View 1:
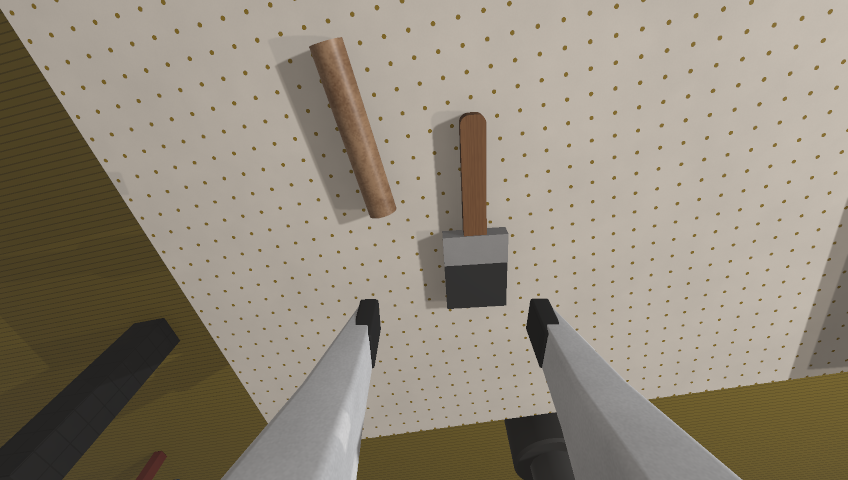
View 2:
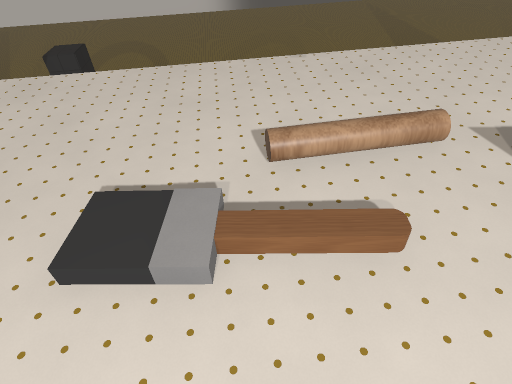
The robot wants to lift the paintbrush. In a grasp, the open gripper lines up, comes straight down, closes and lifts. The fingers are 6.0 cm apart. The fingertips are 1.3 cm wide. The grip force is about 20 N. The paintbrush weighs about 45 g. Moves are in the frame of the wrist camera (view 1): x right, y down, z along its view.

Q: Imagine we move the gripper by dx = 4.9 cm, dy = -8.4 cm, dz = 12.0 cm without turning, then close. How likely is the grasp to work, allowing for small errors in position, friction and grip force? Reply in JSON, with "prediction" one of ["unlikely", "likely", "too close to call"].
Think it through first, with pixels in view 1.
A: Open fingertips: (466, 166) and (548, 165)
Their height above the table: 0.7 cm
Way in: a finger hits the paintbrush at (461, 158).
Answer: {"prediction": "unlikely"}

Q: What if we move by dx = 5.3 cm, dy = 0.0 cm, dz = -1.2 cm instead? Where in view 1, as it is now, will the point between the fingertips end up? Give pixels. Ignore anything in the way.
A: (598, 320)

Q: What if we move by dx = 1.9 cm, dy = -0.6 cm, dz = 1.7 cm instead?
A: (491, 294)

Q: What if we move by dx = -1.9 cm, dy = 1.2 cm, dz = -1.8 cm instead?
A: (405, 359)

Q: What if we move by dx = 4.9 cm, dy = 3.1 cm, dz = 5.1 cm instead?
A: (536, 351)

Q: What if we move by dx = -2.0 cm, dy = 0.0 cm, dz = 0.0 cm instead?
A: (403, 314)

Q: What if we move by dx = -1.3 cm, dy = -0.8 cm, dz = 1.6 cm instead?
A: (422, 289)

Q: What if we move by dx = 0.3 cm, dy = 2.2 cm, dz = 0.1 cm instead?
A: (459, 367)

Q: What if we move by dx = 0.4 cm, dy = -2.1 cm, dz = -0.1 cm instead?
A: (463, 264)
